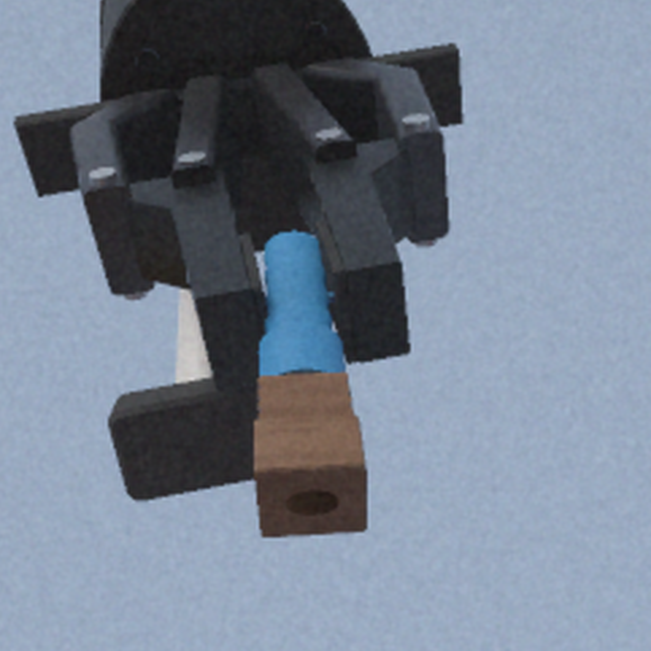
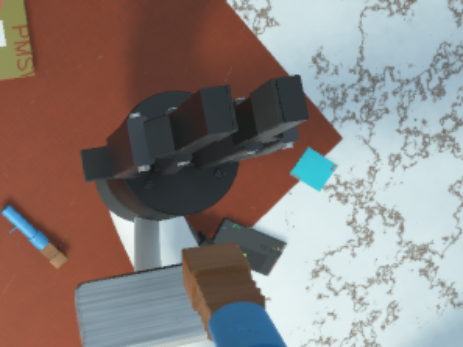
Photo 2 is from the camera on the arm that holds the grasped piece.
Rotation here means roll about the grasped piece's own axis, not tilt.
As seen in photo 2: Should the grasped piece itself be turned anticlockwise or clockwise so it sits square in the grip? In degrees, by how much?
clockwise, 6°

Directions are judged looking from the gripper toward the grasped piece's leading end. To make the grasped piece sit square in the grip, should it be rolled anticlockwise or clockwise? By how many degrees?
clockwise, 6°

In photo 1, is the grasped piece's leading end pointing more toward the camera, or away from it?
toward
